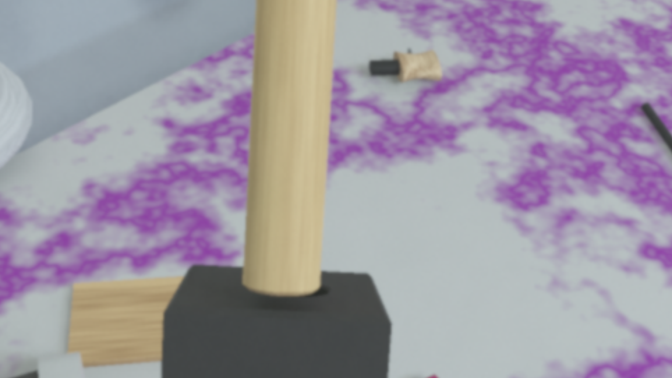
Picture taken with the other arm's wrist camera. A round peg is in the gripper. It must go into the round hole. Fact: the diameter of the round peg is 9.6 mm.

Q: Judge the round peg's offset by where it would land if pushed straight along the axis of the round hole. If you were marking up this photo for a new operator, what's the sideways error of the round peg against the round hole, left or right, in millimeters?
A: Left, 1.6 mm
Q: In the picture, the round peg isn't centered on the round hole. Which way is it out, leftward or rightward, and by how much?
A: Leftward, 1.6 mm
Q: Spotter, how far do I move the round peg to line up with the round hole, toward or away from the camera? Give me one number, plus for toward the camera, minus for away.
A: -10.8 mm
